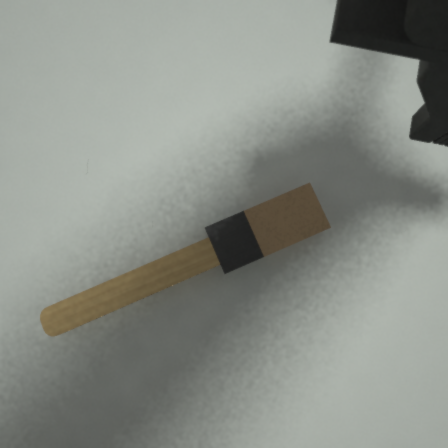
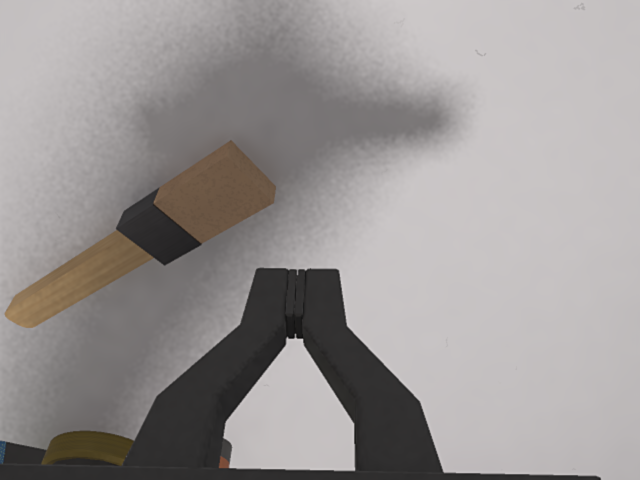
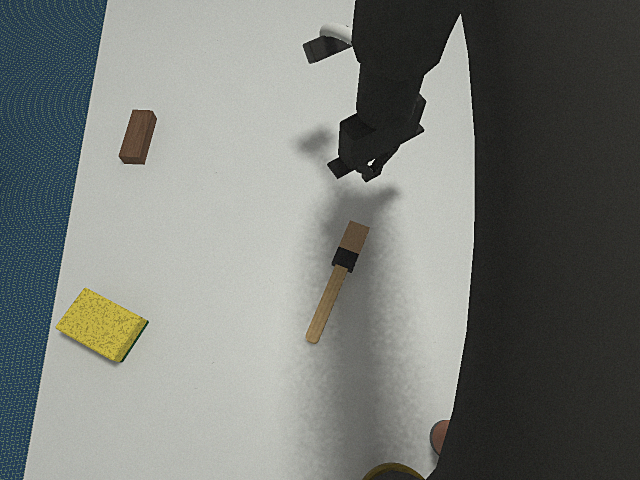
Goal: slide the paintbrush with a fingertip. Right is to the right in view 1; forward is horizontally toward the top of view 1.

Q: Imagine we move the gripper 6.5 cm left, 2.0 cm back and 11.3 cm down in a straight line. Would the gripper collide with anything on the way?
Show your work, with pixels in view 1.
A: Path of the gripper's tip: (438, 132) to (257, 216)
Height above the table: 8.9 cm to -2.4 cm
After 9.1 cm, a finger hits the paintbrush at (290, 206).
Answer: Yes
